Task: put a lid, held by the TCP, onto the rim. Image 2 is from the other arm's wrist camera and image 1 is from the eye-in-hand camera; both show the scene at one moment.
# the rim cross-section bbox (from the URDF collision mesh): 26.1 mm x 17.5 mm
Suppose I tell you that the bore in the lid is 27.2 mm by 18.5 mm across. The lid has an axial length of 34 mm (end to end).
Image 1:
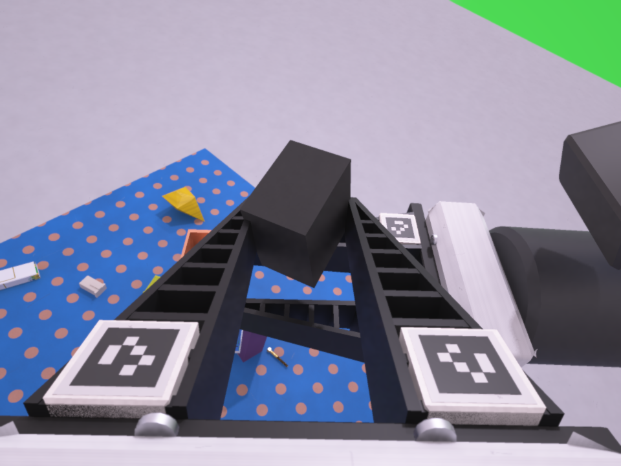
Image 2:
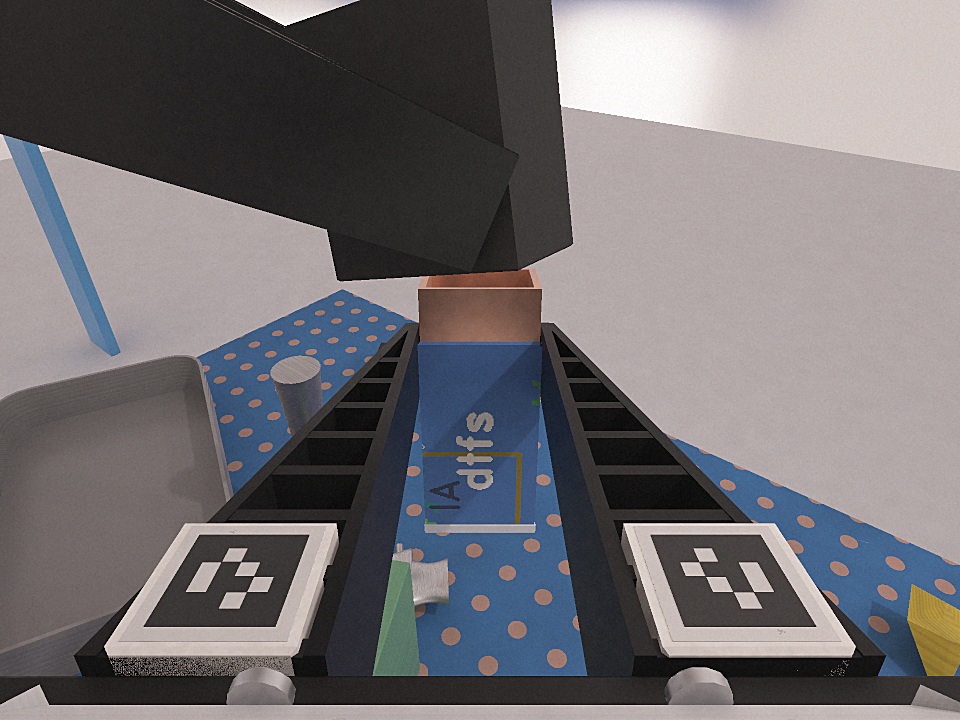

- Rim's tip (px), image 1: (203, 255)
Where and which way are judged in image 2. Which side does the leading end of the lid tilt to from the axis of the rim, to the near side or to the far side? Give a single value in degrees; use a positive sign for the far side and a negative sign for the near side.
-6
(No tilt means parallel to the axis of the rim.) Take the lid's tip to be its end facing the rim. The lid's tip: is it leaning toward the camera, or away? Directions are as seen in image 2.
toward
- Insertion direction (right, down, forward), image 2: [0.00, 0.92, 0.39]
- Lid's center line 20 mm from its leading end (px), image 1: (301, 212)
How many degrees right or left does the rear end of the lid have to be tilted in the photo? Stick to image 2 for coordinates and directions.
8° right.
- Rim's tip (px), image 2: (479, 278)
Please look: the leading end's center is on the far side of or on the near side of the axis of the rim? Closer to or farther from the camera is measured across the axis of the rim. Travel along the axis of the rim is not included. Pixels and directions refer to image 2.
Near side
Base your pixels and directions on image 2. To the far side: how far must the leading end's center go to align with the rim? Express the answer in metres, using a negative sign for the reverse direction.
+0.041
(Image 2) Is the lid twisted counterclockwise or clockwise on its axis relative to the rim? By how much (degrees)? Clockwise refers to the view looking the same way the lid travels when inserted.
27 deg clockwise
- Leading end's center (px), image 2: (457, 263)
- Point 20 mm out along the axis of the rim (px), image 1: (193, 221)
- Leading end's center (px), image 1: (307, 243)
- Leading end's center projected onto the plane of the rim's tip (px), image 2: (458, 345)
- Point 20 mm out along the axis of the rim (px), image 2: (479, 185)
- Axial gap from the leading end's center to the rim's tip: 0.013 m
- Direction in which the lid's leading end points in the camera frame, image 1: [0.08, 0.53, 0.84]
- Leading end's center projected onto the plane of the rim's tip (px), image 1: (306, 264)
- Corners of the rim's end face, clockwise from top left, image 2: (424, 268), (535, 268), (542, 289), (417, 289)
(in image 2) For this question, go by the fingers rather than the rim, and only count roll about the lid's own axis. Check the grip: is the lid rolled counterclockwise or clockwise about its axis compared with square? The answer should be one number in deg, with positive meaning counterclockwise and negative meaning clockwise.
-27
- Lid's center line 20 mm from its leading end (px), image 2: (437, 123)
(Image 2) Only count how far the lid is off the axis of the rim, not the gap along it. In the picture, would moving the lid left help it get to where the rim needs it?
No
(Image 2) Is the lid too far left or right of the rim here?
left
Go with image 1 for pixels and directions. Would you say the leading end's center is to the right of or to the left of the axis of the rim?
Right
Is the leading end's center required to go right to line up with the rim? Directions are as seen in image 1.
No
